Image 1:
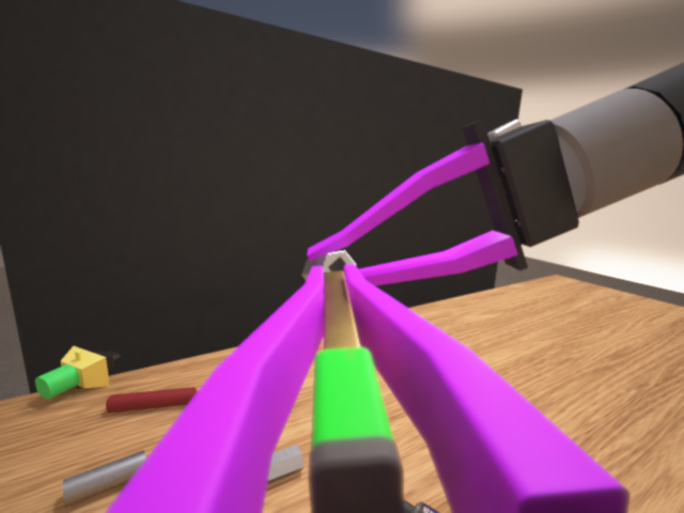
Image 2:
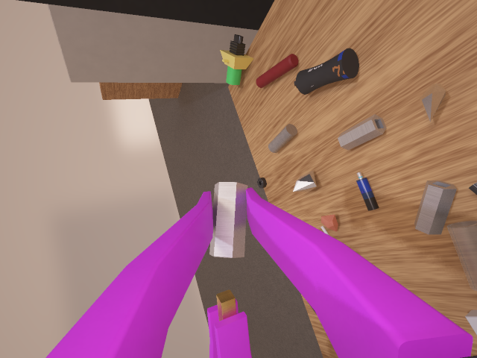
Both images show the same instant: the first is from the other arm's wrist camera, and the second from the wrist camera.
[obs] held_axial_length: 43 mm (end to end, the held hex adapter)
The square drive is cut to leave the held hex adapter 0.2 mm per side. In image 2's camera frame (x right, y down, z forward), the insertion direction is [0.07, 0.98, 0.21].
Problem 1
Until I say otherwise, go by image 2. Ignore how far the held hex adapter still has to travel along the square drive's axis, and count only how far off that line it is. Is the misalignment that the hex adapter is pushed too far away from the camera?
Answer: No
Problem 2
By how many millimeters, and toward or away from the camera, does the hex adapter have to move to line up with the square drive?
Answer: 3.2 mm away from the camera.
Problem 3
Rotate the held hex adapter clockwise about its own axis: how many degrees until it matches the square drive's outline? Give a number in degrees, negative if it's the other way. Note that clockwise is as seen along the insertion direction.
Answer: -34.6
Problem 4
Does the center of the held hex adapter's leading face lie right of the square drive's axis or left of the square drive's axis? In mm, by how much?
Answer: right, 2.9 mm
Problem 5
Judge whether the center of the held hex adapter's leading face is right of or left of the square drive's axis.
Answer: right
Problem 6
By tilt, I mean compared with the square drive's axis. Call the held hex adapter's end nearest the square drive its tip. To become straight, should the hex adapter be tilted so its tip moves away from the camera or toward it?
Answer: It should be tilted so its tip moves away from the camera.
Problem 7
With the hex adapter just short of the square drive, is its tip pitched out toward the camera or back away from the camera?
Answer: Out toward the camera
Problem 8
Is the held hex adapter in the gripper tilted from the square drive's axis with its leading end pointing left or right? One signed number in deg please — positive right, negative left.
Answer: -9.2
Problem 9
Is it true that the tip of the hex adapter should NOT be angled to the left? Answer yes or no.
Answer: yes
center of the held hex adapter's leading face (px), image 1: (339, 268)
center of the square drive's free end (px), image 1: (333, 281)
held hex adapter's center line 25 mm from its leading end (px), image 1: (325, 270)
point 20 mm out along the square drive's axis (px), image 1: (332, 270)
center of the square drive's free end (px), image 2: (225, 296)
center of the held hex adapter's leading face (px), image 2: (226, 256)
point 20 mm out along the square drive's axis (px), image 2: (222, 267)
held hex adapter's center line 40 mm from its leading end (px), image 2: (230, 189)
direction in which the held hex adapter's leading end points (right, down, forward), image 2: [-0.05, 0.98, -0.21]
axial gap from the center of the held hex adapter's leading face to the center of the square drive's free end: 29.2 mm
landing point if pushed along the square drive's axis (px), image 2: (230, 298)
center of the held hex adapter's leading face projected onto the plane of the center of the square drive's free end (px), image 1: (342, 283)
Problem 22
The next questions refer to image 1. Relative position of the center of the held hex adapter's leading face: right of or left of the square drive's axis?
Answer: right
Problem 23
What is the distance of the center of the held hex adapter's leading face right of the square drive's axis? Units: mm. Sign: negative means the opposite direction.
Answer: +3.8
